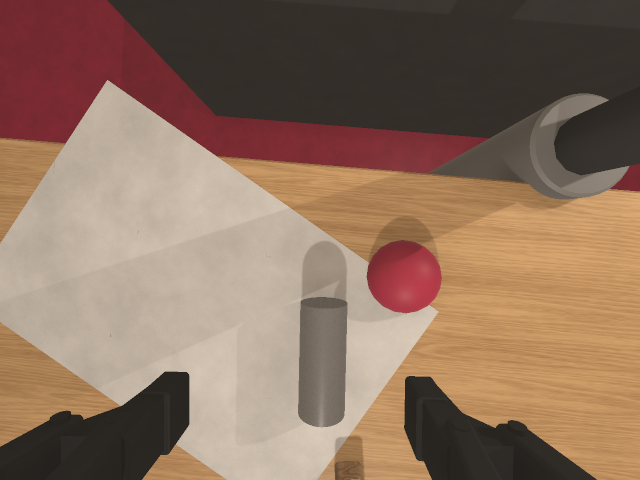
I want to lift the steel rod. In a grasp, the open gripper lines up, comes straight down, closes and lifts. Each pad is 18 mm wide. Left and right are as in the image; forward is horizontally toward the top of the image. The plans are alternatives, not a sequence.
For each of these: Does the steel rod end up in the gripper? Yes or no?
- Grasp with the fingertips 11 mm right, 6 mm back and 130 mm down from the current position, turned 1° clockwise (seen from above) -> No
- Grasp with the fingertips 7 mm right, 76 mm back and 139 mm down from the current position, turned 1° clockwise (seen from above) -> No
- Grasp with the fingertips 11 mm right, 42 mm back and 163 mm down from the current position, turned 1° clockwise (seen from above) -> Yes
